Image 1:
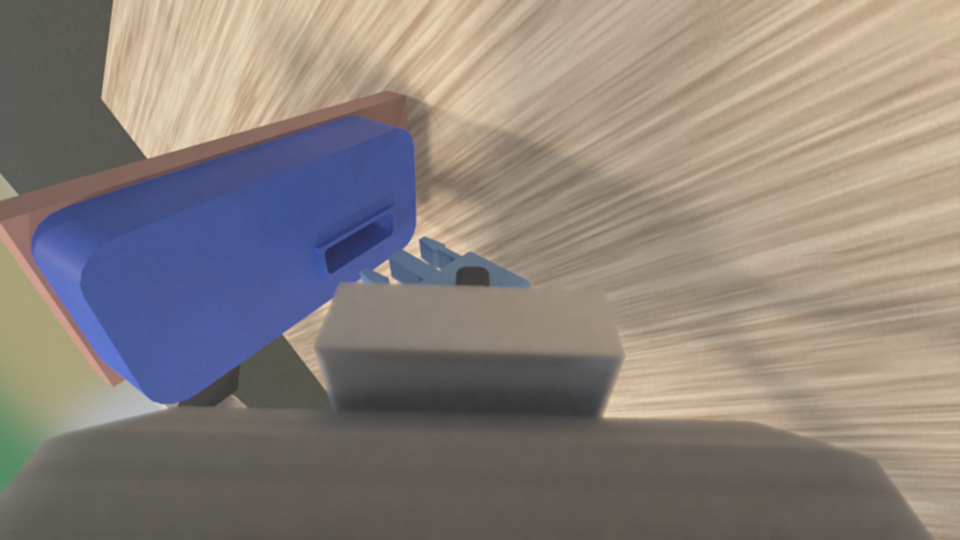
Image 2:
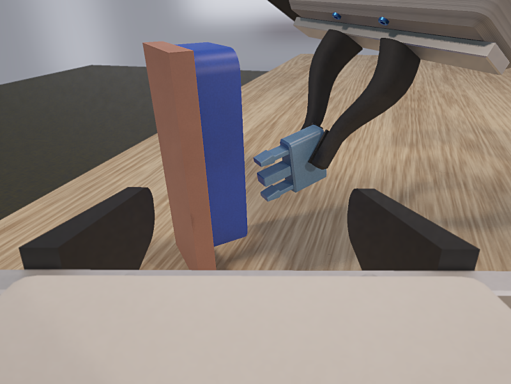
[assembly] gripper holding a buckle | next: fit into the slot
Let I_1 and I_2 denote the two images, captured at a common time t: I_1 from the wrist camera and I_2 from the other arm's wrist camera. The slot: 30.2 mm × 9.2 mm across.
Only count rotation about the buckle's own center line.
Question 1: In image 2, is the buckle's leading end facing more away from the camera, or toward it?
Toward
